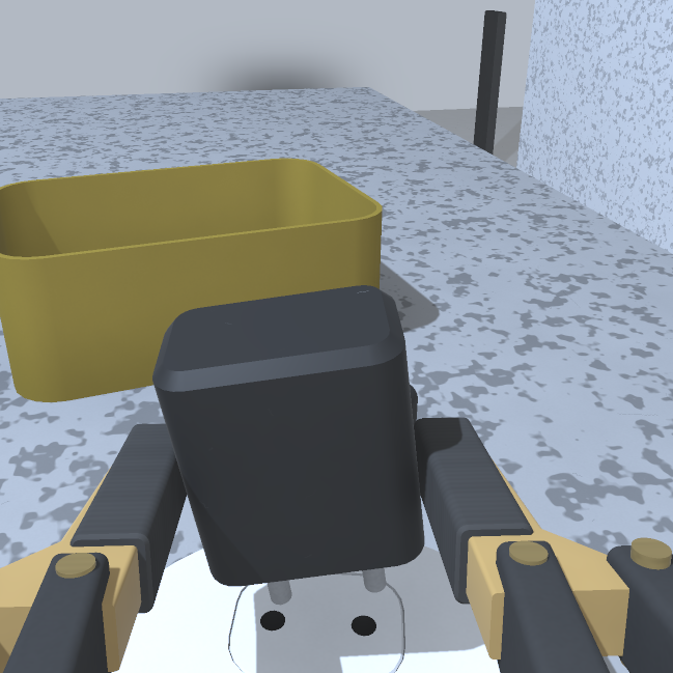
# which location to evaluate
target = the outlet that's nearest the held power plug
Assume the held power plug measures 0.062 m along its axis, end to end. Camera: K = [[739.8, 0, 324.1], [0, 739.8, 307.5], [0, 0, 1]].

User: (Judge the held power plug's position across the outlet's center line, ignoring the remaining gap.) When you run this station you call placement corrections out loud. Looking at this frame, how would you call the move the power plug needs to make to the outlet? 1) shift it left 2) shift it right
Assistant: 1
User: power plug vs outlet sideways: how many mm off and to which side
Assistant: 2.1 mm, right
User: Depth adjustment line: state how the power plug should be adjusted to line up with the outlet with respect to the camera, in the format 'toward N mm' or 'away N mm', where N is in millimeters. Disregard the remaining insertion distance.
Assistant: away 1.4 mm
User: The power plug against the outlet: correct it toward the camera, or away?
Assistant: away
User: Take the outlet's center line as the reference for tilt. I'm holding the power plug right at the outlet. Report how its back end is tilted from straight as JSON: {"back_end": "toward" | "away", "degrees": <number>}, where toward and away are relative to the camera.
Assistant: {"back_end": "toward", "degrees": 4}
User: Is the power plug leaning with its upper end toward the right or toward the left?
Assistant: Its upper end is leaning toward the left.
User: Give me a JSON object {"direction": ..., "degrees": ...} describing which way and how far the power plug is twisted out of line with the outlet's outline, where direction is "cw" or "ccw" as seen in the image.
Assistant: {"direction": "ccw", "degrees": 6}
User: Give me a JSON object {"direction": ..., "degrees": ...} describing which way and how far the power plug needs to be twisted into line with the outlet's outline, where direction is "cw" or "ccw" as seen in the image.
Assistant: {"direction": "cw", "degrees": 6}
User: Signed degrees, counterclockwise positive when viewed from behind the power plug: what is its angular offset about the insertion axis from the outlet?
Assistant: +6
